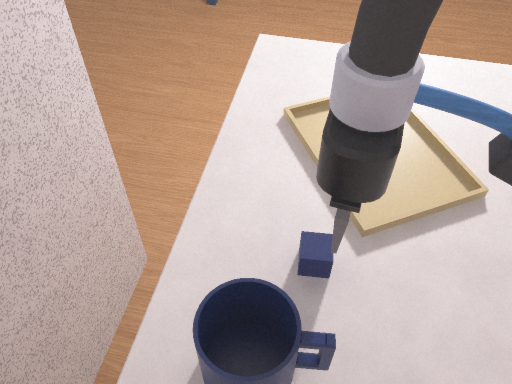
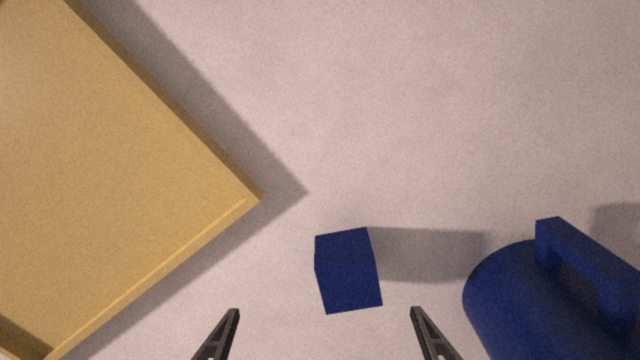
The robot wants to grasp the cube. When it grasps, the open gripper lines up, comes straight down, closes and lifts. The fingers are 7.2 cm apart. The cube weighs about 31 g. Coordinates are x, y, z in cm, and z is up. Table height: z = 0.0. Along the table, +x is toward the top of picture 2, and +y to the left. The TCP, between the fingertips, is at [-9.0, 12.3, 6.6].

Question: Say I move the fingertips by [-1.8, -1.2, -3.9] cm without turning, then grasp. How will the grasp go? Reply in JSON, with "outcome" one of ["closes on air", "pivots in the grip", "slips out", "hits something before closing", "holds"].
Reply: {"outcome": "holds"}
